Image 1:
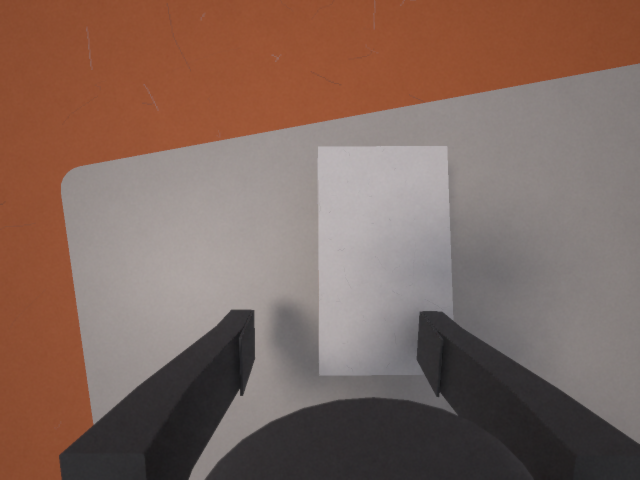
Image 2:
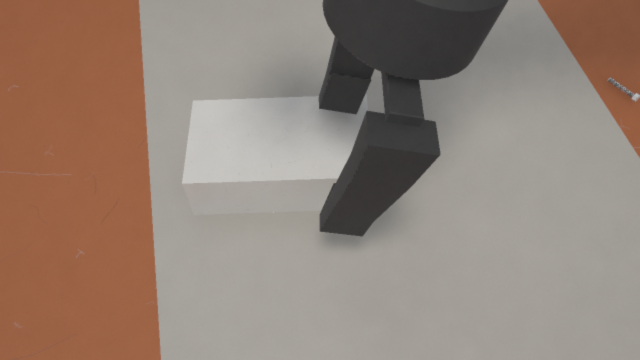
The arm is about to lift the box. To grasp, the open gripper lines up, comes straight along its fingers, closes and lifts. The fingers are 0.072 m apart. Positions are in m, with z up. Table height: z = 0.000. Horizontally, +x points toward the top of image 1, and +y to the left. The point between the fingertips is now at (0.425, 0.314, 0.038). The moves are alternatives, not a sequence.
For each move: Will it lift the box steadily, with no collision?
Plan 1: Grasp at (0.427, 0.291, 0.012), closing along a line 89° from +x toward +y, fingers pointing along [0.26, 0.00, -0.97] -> Yes
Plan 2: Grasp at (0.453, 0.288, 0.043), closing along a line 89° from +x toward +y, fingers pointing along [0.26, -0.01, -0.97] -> No
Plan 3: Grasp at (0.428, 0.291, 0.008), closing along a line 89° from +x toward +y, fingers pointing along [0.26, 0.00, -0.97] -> Yes
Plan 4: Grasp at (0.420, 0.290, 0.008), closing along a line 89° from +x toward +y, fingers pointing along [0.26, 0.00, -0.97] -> Yes
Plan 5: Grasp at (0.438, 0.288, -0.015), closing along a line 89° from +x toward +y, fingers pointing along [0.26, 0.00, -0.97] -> No
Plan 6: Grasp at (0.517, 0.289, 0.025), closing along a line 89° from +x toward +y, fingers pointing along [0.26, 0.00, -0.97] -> Yes
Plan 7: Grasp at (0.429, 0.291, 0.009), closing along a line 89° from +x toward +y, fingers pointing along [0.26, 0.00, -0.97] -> Yes
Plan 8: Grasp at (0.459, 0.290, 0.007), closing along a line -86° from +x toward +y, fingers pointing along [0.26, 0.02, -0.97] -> Yes
